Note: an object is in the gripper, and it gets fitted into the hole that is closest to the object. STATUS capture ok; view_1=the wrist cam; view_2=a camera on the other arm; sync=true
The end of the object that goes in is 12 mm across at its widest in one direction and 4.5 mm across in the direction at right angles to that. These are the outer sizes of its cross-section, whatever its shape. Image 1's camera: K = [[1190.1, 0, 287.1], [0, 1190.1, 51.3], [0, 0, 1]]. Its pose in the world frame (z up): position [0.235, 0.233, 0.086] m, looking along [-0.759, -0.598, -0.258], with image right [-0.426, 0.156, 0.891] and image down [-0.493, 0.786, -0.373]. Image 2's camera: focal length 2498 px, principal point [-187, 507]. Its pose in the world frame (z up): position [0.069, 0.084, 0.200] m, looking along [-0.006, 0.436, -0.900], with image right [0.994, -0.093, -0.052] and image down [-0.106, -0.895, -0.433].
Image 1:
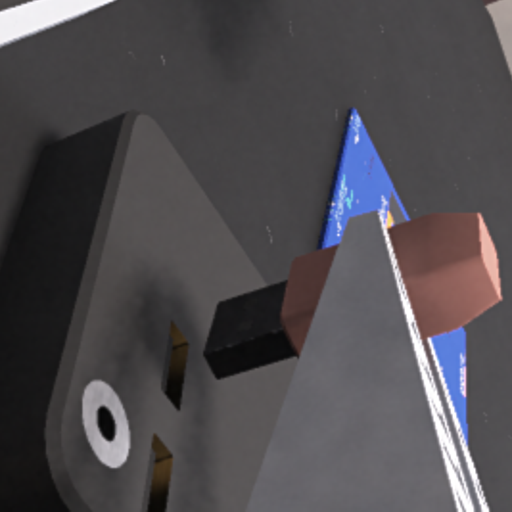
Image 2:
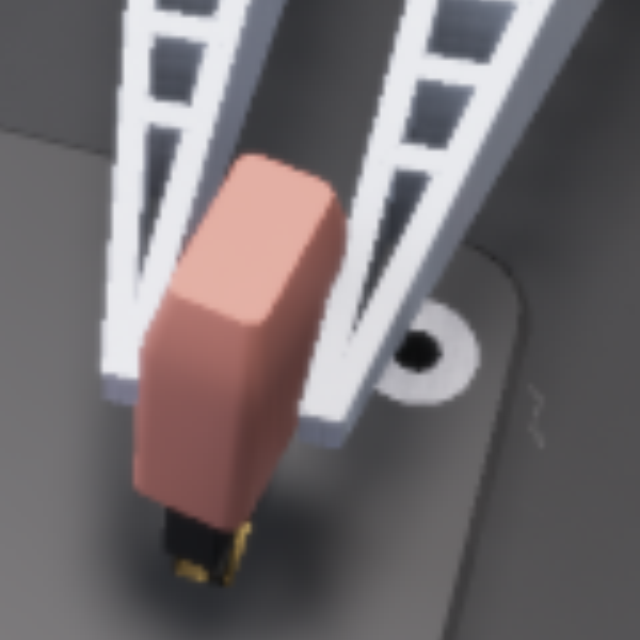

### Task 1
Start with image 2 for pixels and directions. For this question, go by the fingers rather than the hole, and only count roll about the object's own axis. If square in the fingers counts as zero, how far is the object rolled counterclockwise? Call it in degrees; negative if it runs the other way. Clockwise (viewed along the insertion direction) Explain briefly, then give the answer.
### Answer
Across its tip, its midline runs from [194, 490] to [246, 513]
Square in the fingers, that would run from [192, 494] to [248, 508]
So it's rolled about 11° clockwise
=> -11

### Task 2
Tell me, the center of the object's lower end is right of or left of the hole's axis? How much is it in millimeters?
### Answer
left, 0.2 mm

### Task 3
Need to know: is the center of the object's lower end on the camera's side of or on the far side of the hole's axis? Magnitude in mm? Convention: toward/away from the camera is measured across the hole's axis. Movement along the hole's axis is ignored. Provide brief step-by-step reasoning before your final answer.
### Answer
Image 2: tip at [220, 501], hole at [219, 513]
Image 1: tip at [216, 340], hole at [175, 364]
Let g be the gap along the axis, d the offset away from image 2's camera, and s the offset to the right in image 2
s ≈ -0.2 mm
In image 2 it looks 0.9 mm out along the axis: 0.44 g + 0.9 d = 0.9
In image 1 it looks 6.1 mm out along the axis: 0.91 g - 0.3 d - 0.3 s = 6.1
Solving: g = 6.0 mm, d = -1.9 mm
=> camera's side, 1.9 mm

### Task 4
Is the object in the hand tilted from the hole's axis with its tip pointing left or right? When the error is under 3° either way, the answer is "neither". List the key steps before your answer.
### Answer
Tip at [220, 501]
30 mm back along its center line: [243, 303]
If it were straight, that would be at [262, 309]
The difference has a component of 19.3 px left
At about 14.93 px/mm, that's 19.3 / 14.93 = 1.3 mm
Its tail end leans asin(1.3 / 30) = 2° that way, so its tip points right
=> neither

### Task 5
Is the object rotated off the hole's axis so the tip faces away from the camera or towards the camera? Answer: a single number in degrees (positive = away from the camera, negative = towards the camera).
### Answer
0

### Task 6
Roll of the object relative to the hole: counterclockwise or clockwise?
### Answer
clockwise

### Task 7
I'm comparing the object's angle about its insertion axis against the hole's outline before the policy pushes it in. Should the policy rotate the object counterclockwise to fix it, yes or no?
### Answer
Yes.
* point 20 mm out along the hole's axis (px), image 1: [310, 317]
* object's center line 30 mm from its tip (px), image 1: [428, 274]
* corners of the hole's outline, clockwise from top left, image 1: [171, 319], [189, 343], [179, 413], [160, 388]
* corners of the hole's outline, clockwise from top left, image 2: [209, 440], [268, 456], [230, 588], [170, 572]
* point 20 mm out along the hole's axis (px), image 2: [245, 396]
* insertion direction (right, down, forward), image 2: [0.05, 0.43, 0.90]
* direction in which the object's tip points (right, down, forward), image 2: [0.09, 0.45, 0.89]
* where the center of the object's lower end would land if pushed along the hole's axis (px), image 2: [213, 534]
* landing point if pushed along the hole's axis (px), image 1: [177, 354]

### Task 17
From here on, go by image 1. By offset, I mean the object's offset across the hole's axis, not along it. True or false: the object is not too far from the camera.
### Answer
False

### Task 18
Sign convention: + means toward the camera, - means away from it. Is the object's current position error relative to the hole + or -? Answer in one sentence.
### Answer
The error is -.

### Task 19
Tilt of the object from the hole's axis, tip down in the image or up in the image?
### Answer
up

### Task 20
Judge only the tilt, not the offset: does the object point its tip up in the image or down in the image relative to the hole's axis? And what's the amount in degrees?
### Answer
up, 2°
